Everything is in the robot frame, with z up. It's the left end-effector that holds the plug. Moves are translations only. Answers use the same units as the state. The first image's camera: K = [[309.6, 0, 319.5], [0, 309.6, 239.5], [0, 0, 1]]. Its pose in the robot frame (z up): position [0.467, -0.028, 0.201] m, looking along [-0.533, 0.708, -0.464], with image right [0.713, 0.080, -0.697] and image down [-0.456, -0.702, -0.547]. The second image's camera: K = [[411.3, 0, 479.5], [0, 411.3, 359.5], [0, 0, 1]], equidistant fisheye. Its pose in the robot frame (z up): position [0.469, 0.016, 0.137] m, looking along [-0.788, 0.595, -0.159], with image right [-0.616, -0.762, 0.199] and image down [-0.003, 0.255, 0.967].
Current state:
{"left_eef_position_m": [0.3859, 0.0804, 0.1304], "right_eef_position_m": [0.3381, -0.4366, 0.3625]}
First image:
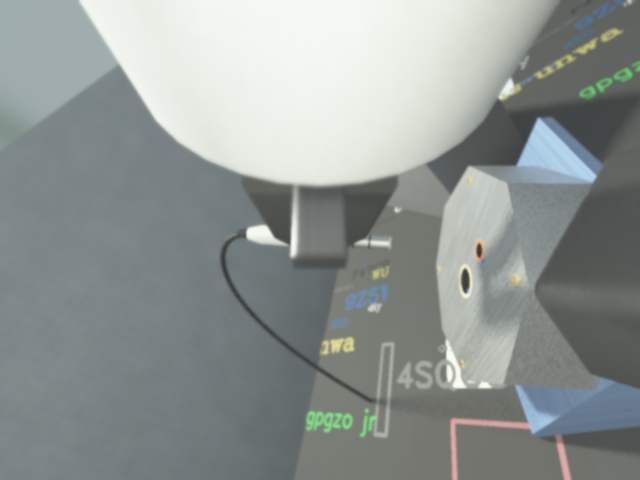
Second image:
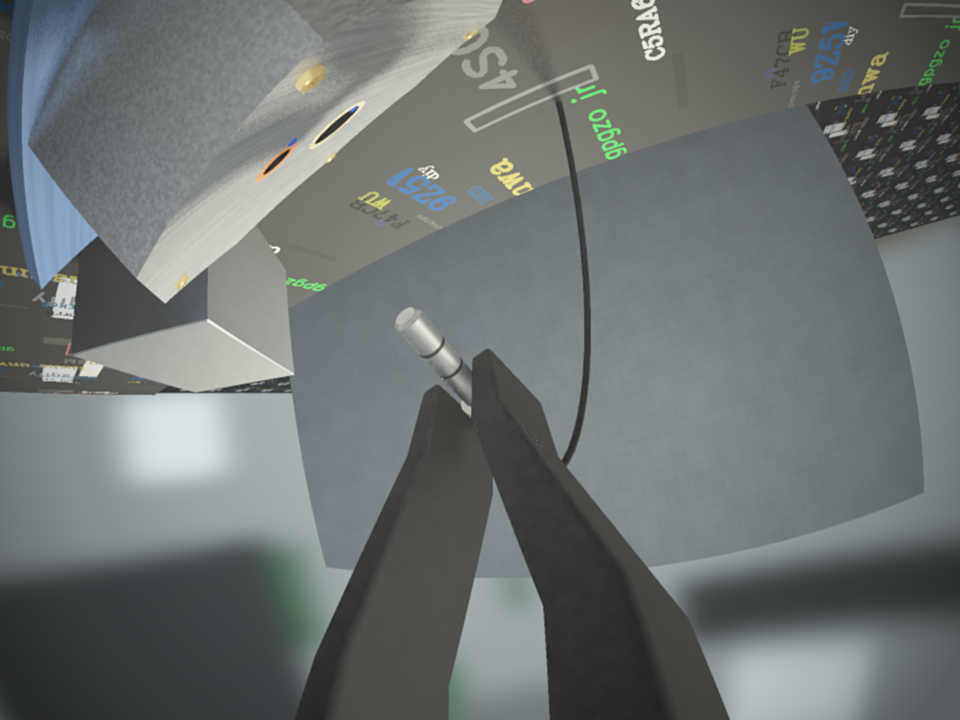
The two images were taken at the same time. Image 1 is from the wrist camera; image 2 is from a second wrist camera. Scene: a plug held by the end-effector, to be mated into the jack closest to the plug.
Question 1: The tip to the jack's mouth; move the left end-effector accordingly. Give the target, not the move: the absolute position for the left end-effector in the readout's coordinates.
[0.4127, 0.0820, 0.1003]
